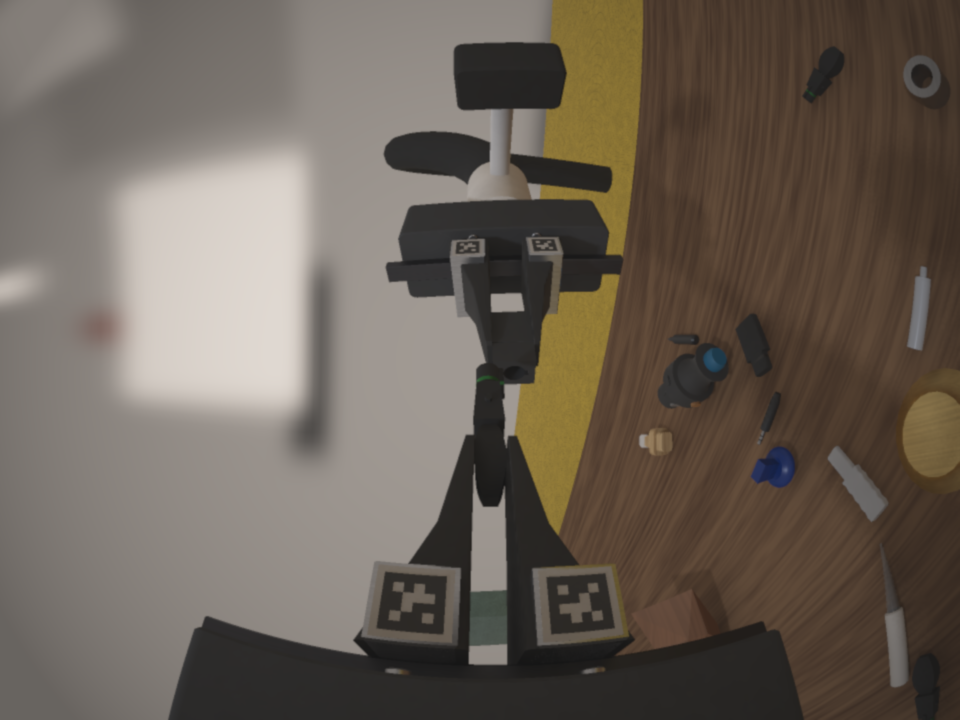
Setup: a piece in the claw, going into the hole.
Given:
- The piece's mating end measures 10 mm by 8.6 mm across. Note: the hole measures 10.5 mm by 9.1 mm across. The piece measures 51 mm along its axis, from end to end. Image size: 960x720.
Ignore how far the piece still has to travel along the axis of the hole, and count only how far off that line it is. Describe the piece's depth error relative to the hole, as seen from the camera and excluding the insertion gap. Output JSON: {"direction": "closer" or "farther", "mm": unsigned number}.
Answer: {"direction": "closer", "mm": 16.3}

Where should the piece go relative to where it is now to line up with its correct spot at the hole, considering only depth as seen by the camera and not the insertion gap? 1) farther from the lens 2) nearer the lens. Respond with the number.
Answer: 1

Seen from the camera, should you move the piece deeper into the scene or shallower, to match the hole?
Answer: Deeper

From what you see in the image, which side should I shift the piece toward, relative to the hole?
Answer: The right
